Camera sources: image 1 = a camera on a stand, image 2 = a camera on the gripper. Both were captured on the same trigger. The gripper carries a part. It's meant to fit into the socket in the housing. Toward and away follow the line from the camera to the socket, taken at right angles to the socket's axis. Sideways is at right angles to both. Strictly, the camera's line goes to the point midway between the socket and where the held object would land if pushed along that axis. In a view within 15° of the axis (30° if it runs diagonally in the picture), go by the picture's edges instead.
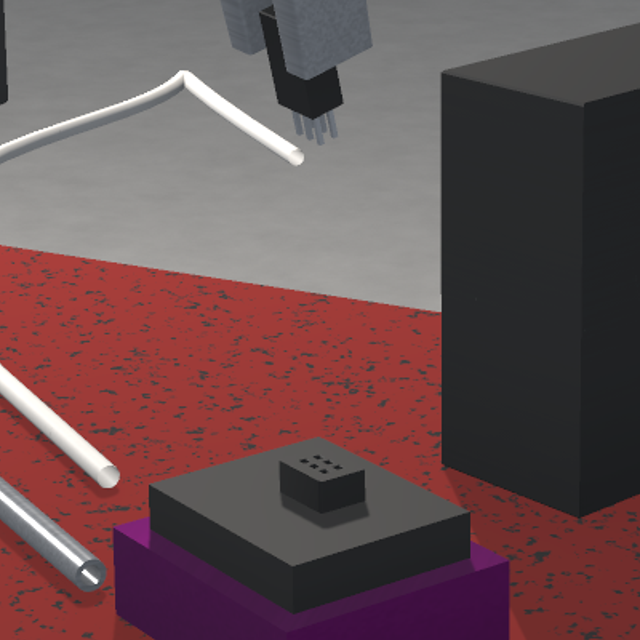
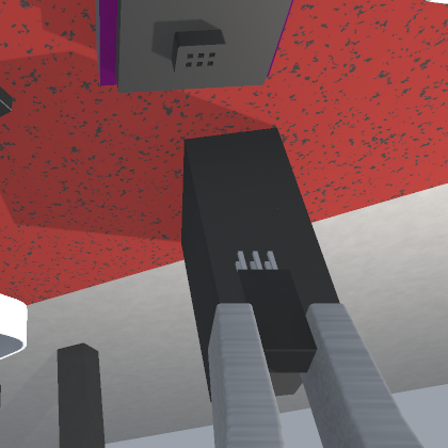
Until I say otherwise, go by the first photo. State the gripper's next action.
Tilt the part's tail end 10° to the right and 13° further from the camera, pivoting on its tip. Then push it straight in.
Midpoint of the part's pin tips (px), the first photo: (317, 135)
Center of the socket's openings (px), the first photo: (321, 464)
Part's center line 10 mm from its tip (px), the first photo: (308, 92)
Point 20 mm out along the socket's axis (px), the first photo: (320, 373)
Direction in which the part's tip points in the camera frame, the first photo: [0.20, 0.87, 0.45]
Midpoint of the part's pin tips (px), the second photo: (253, 257)
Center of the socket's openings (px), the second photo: (199, 60)
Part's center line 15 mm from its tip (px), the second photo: (267, 307)
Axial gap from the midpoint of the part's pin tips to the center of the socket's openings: 71.0 mm
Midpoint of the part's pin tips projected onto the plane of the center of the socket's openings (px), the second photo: (200, 60)
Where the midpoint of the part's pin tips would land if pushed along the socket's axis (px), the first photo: (322, 463)
